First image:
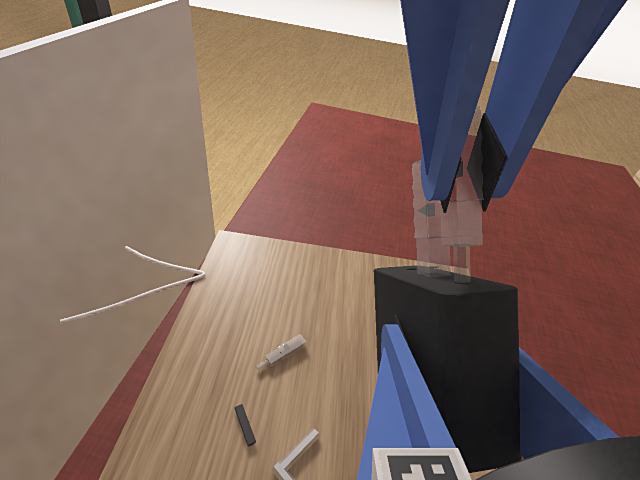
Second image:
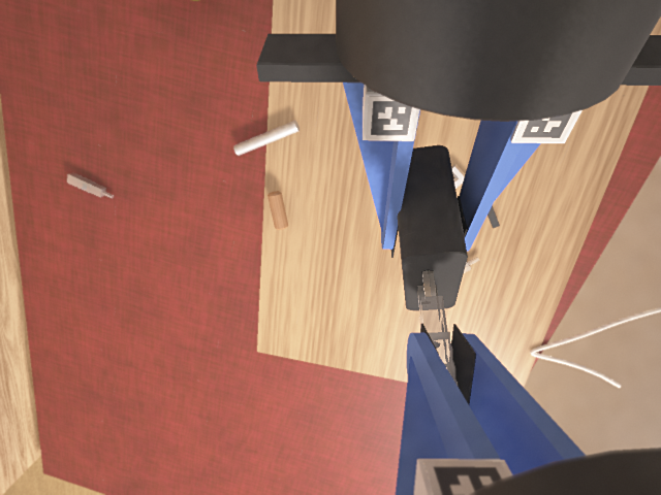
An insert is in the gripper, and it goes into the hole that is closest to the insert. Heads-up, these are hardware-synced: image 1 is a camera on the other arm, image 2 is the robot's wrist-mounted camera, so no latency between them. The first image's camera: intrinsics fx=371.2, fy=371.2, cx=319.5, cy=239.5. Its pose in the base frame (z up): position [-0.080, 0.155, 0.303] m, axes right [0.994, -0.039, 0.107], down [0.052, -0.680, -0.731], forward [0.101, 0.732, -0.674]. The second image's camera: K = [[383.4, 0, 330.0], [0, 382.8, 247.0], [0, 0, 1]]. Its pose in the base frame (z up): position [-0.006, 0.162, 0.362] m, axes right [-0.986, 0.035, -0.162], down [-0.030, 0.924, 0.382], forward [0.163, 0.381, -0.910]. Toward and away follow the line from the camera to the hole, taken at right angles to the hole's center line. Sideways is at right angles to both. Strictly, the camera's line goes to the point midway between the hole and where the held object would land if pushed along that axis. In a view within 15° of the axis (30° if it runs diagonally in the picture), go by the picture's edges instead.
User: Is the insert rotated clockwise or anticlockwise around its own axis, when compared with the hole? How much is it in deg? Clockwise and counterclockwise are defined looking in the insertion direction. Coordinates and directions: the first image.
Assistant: Can't tell exactly from this view: probably between 21 degrees clockwise and 8 degrees anticlockwise. A closer look or another angle would help.
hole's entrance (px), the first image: [462, 282]
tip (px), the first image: [462, 282]
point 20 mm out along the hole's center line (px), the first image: [460, 221]
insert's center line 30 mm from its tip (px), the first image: [459, 190]
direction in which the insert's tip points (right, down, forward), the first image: [0.05, 1.00, 0.04]
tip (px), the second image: [427, 272]
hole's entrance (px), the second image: [427, 272]
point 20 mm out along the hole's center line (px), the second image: [433, 319]
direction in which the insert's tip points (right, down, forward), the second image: [0.00, -0.89, 0.46]
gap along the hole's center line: 0 mm
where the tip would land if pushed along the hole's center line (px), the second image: [427, 272]
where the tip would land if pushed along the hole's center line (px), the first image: [462, 282]
